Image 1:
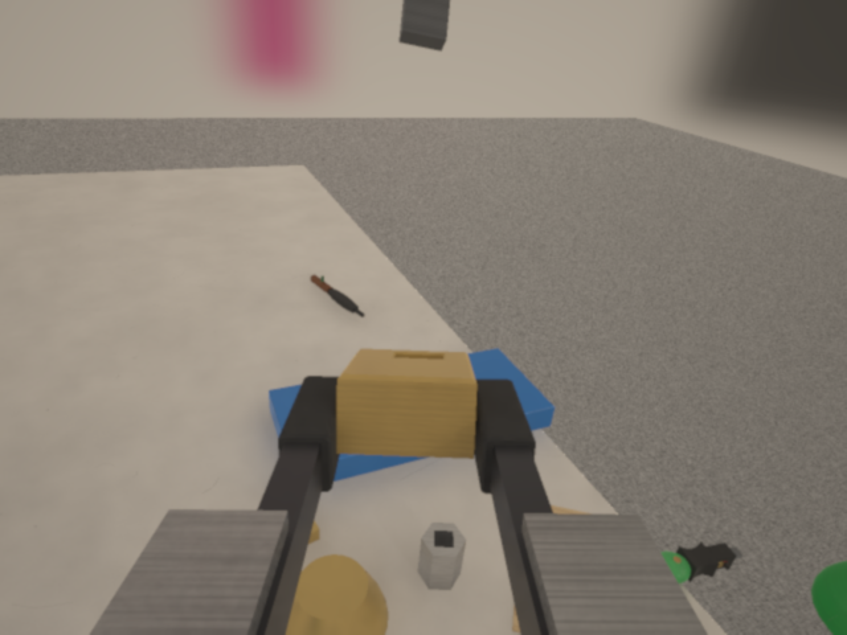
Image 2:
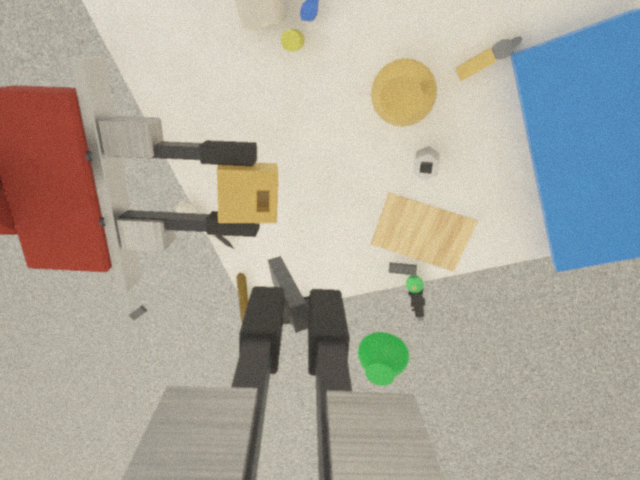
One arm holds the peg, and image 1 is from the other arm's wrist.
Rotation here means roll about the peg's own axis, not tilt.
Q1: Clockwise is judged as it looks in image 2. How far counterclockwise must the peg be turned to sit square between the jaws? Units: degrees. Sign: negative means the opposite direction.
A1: -11

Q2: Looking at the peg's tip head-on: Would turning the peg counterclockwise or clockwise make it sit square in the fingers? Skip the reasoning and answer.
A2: Counterclockwise

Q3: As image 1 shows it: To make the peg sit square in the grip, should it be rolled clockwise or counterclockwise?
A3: Counterclockwise

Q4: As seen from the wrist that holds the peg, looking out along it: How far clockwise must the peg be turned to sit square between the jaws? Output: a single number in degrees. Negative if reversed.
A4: 11
